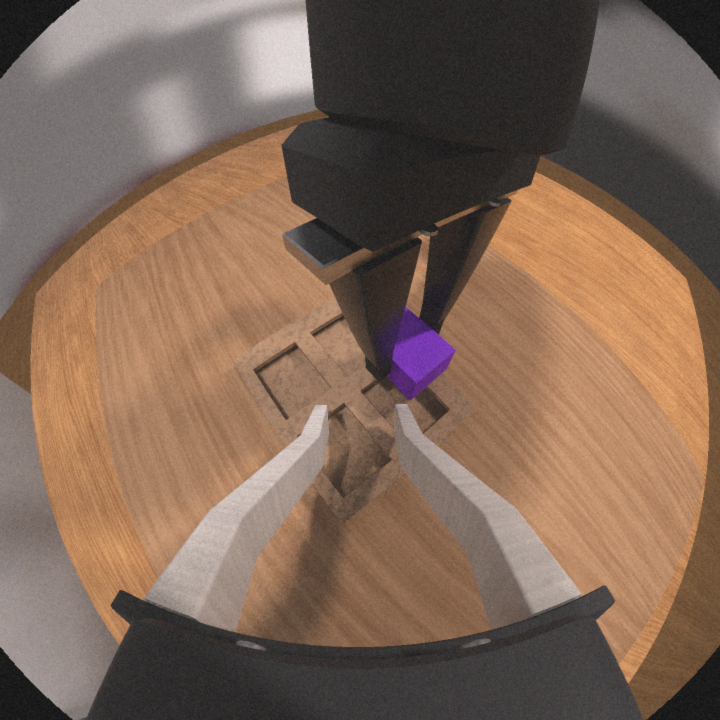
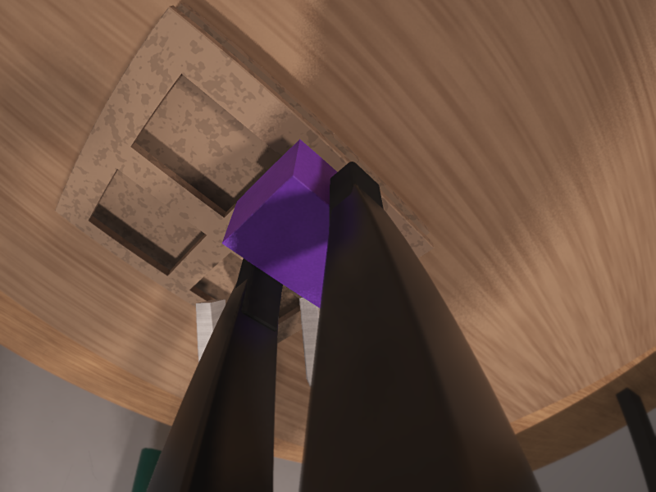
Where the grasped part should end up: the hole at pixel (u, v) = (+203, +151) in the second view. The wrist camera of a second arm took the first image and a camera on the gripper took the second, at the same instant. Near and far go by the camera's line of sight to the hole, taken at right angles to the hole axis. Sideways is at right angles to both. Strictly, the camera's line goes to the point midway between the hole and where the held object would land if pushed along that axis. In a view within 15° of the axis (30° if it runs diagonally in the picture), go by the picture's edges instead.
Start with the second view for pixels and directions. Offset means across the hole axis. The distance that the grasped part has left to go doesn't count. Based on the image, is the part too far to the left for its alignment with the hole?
No
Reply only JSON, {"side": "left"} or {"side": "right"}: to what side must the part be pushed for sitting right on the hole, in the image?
{"side": "left"}
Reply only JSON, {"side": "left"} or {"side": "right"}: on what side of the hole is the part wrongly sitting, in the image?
{"side": "right"}
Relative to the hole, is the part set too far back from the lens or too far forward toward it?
Too far back from the lens, 2.8 mm.
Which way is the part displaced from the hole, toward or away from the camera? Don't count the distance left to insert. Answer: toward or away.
away
